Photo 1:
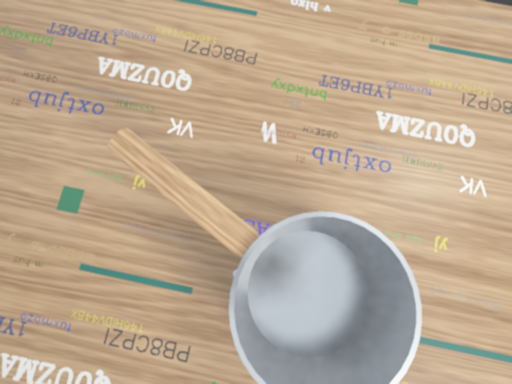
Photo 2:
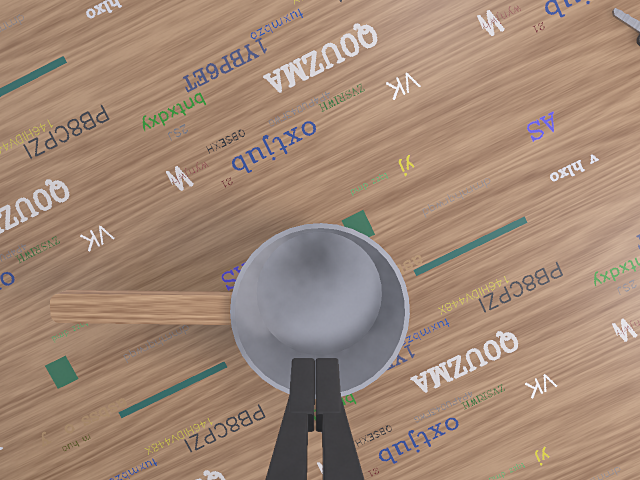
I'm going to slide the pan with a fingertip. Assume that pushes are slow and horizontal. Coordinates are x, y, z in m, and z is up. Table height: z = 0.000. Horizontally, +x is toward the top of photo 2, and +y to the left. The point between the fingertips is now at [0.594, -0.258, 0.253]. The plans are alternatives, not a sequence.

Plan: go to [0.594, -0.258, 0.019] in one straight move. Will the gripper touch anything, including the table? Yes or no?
No

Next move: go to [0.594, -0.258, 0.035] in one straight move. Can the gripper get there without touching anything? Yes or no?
Yes

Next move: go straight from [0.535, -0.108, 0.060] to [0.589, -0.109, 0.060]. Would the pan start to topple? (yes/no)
no

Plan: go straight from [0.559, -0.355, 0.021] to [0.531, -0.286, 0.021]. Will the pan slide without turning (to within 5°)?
No

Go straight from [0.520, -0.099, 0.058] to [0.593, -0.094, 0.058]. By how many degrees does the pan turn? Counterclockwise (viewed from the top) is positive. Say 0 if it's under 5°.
-14

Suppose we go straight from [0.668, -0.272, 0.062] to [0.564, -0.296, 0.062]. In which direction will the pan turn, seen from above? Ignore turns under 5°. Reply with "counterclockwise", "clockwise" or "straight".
clockwise
